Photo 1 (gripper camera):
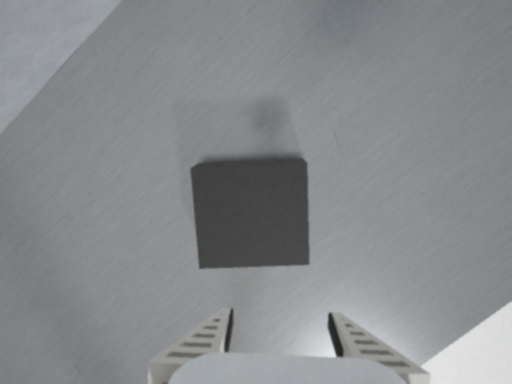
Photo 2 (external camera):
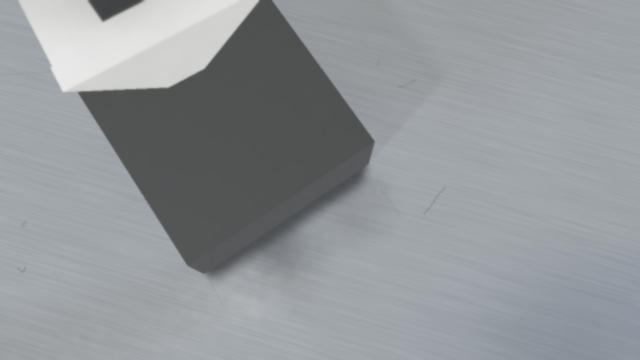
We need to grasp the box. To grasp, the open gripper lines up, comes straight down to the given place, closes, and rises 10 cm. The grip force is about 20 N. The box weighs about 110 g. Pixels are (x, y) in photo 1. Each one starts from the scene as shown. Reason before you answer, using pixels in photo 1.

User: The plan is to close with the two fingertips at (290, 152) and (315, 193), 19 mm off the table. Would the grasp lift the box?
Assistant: Way in: clear.
The fingers overlap it by 21 mm from their tips.
They meet a corner or a slope.
That's too steep for friction to hold.
Answer: No

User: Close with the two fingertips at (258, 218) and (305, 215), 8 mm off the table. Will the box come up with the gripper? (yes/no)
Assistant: Way in: a finger hits the box at (257, 232).
Answer: no
